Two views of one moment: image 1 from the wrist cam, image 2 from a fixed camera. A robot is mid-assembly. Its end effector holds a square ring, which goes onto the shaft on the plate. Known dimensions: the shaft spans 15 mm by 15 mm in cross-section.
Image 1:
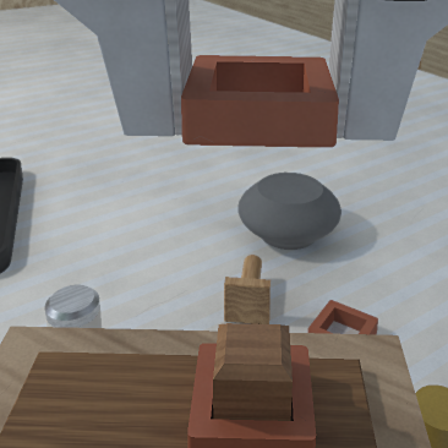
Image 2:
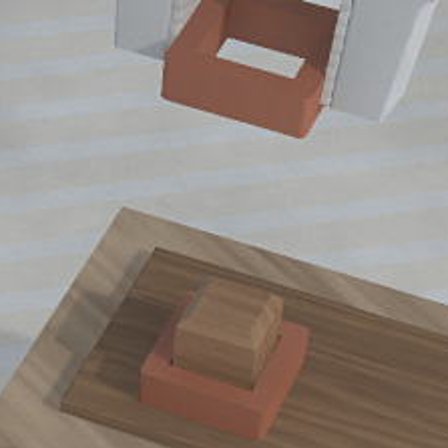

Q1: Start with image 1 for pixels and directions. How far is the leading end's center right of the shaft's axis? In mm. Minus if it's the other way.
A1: 0.4
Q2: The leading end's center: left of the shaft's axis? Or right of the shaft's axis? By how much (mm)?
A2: Right, 0.4 mm
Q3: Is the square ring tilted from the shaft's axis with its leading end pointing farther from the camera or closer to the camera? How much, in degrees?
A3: 0°
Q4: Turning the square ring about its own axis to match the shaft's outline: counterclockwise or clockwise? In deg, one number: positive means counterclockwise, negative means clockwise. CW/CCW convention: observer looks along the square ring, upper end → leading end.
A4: 0
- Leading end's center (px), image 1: [259, 117]
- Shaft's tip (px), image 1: [253, 343]
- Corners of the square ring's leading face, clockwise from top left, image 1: [197, 93], [322, 95], [337, 148], [181, 145]
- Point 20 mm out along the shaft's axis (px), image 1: [254, 257]
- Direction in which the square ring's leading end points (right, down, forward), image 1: [-0.01, 0.95, 0.32]
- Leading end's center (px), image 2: [257, 77]
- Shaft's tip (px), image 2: [231, 304]
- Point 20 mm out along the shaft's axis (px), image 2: [242, 215]
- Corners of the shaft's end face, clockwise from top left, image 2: [213, 276], [271, 294], [249, 332], [191, 314]
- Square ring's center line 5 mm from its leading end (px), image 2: [260, 51]
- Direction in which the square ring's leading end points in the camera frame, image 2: [-0.03, 0.64, 0.76]
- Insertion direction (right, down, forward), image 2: [-0.03, 0.64, 0.77]
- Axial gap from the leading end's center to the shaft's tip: 48.1 mm
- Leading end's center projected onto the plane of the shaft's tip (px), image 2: [228, 304]
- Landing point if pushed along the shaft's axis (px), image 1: [255, 342]
